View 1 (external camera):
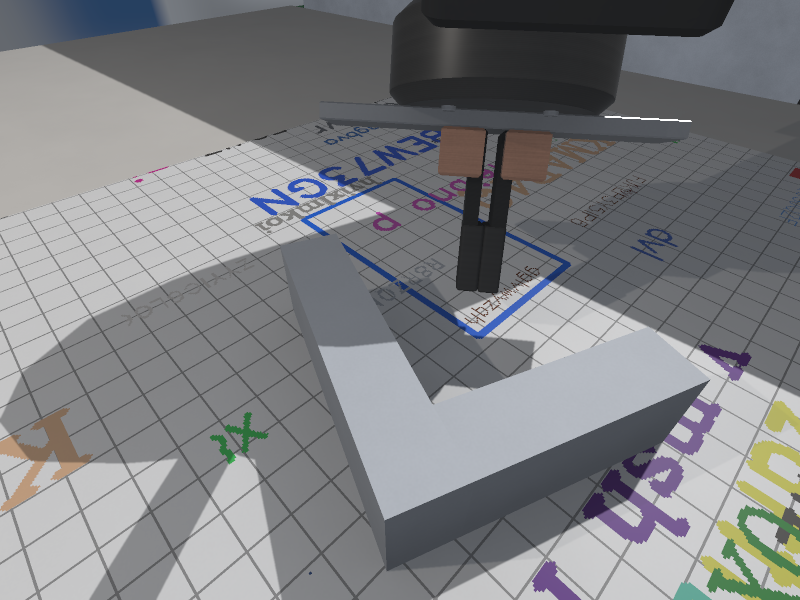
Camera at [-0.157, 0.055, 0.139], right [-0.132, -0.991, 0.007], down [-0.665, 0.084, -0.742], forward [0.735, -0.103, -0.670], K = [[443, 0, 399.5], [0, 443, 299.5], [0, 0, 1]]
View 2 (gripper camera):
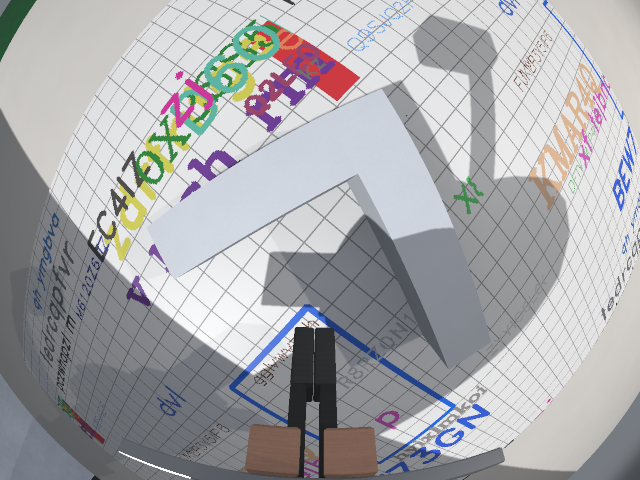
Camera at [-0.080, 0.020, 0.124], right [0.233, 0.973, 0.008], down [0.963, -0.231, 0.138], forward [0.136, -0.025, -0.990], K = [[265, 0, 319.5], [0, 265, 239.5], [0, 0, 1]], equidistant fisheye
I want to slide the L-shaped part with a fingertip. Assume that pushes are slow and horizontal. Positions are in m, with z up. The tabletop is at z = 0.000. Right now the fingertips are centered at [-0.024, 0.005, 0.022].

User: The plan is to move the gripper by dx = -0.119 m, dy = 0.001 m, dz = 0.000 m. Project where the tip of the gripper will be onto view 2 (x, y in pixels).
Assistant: [249, 69]

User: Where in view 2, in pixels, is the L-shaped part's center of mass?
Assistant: [349, 222]

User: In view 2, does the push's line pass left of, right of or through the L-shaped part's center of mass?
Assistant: Left of it

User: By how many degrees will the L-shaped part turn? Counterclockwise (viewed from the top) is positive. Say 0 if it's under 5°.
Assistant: -37
